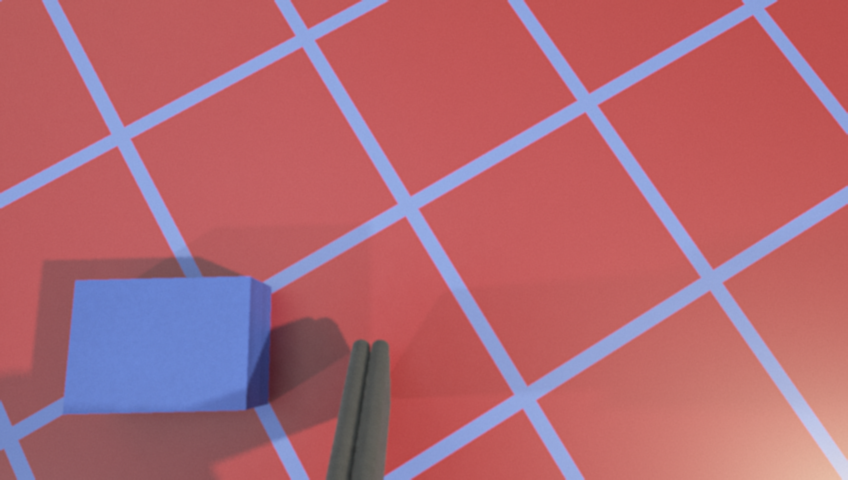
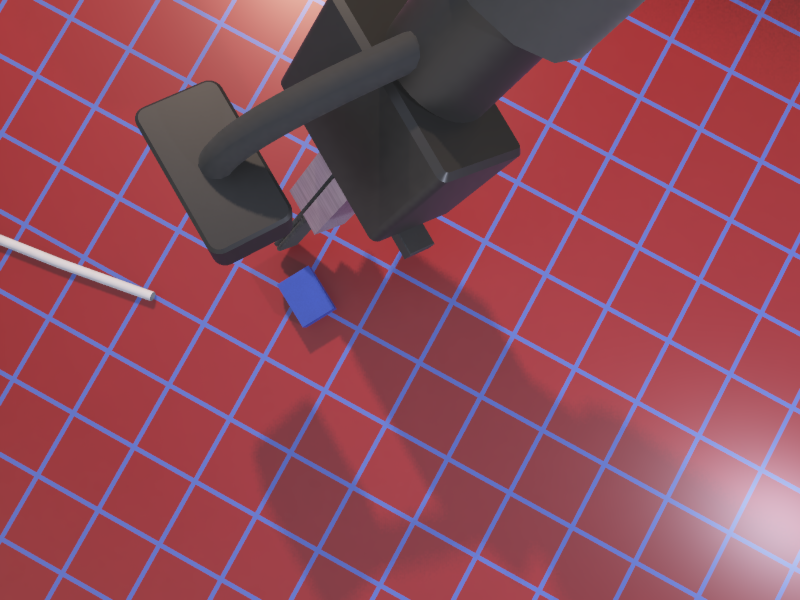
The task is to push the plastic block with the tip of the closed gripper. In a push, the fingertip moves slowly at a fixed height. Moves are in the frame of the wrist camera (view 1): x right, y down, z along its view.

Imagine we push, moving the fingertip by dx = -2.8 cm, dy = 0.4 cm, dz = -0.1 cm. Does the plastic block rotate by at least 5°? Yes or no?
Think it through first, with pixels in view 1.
The push goes from (372, 373) to (220, 395).
In view 1, it goes mostly left.
The center of mass is at (175, 345).
The push's line passes below the center of mass.
Pushing left, below the center of mass, turns it clockwise.
Answer: Yes
